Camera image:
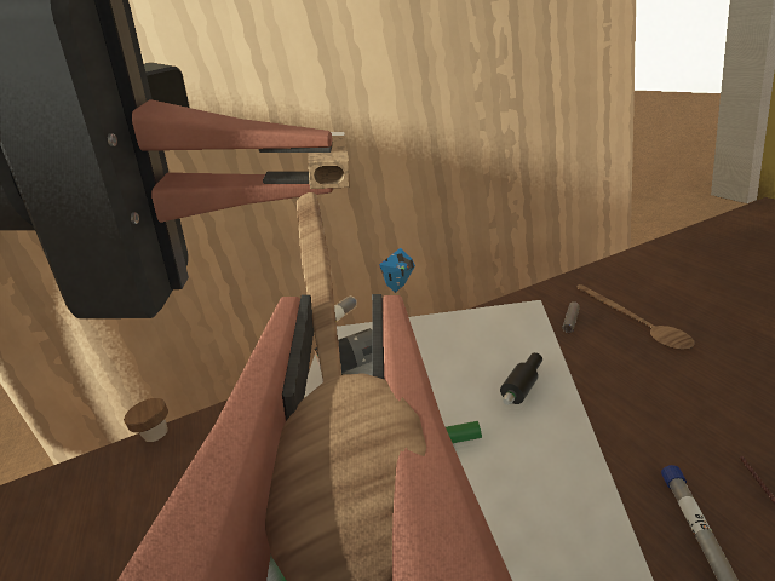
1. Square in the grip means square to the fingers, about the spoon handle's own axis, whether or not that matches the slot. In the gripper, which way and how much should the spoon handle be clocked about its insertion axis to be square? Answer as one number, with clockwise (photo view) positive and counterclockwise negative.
22°

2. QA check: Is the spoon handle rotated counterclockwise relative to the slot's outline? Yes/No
Yes

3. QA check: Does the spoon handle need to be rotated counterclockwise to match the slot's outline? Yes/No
No

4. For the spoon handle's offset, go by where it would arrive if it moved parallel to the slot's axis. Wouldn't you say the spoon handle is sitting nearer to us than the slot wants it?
Yes

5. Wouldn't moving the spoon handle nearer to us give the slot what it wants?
No

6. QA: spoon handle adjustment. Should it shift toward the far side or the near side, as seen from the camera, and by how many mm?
Far side, 4.0 mm

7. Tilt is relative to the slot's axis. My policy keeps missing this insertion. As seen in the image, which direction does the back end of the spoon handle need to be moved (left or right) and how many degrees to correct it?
Left, 4 degrees

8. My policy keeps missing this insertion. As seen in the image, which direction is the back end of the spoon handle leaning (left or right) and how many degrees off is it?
Right, 4 degrees

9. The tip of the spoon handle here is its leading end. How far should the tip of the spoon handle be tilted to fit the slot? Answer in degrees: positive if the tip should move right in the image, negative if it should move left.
+4°

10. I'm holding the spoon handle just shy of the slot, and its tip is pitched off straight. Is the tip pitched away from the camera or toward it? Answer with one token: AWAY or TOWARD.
AWAY

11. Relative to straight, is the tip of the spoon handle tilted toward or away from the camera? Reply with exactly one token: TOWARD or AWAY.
AWAY

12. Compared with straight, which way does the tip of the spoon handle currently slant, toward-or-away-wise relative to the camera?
Away from the camera

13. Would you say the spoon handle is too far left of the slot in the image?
Yes

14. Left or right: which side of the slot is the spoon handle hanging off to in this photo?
left

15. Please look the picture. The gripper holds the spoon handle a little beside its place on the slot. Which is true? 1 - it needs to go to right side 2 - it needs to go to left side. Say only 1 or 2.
1
